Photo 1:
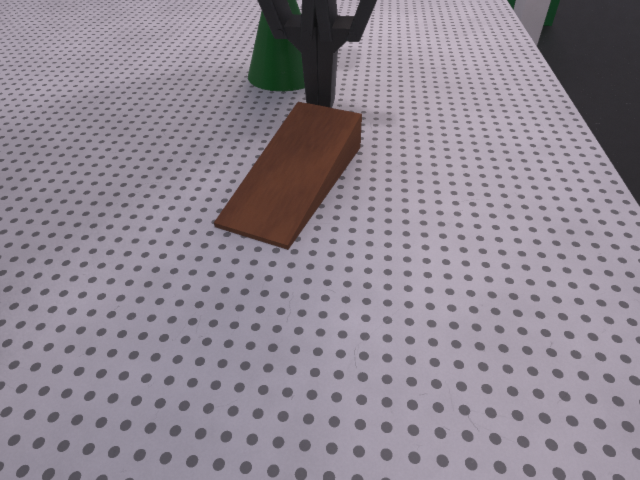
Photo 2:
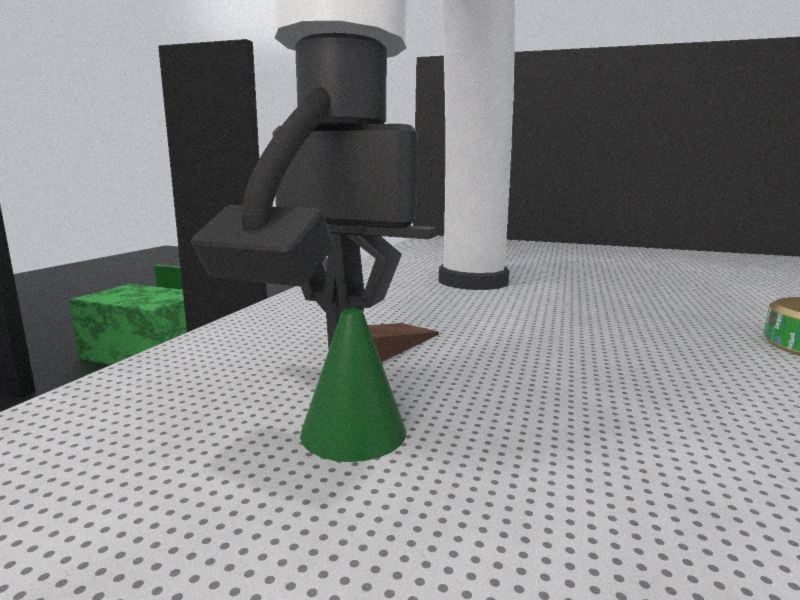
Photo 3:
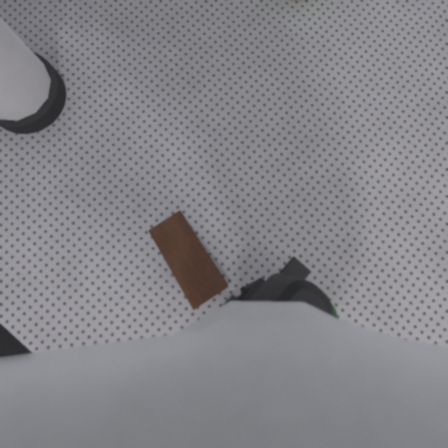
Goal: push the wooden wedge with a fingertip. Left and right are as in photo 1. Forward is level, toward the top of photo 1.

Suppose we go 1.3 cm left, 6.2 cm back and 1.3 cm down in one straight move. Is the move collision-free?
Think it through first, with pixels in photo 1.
Path of the gripper's tip: [321, 105] to [299, 179]
Height above the table: 1.1 cm to -0.2 cm
After 1.0 cm, a finger hits the wooden wedge at [302, 102].
Answer: No.
